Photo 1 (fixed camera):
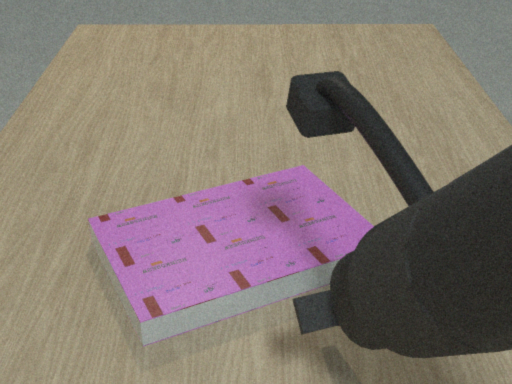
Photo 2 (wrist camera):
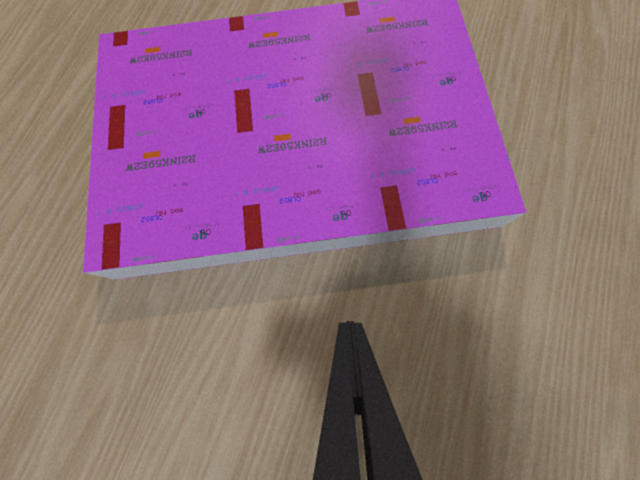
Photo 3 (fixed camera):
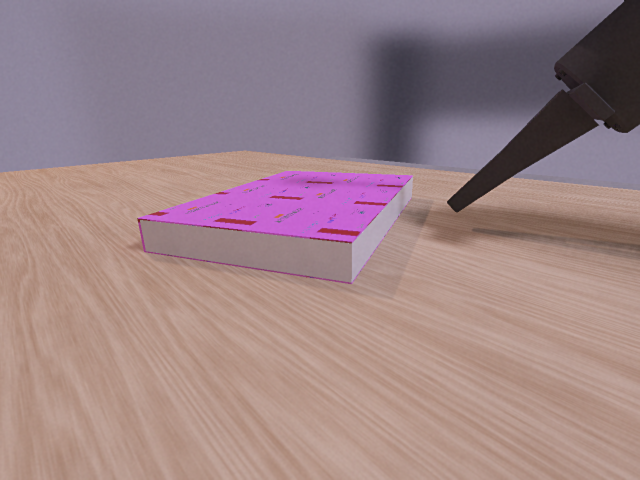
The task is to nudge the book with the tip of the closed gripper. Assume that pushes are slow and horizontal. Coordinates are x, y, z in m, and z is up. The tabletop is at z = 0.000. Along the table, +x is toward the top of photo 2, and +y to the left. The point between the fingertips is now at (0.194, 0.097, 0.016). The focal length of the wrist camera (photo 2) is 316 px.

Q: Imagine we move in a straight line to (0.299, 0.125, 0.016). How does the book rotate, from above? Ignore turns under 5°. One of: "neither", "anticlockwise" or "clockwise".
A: neither
